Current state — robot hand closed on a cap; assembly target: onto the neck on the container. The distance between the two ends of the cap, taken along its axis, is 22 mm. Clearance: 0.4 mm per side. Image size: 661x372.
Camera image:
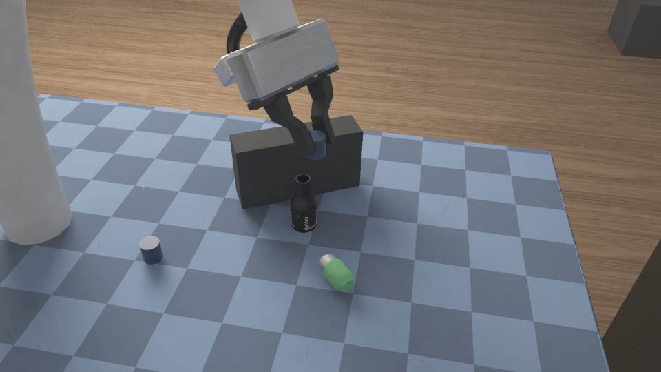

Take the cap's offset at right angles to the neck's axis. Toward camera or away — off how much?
13.3 mm toward the camera.
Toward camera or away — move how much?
13.3 mm away from the camera.
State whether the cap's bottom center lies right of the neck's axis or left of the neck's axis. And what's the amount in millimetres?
12.7 mm right
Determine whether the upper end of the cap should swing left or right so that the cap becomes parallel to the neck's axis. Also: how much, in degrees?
1° left
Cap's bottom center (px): (315, 154)
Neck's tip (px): (303, 178)
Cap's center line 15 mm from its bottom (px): (315, 141)
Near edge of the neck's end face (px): (303, 183)
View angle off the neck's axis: 52°
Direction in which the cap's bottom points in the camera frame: [-0.03, 0.77, 0.63]
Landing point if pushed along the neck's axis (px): (315, 186)
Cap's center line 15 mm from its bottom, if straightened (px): (315, 141)
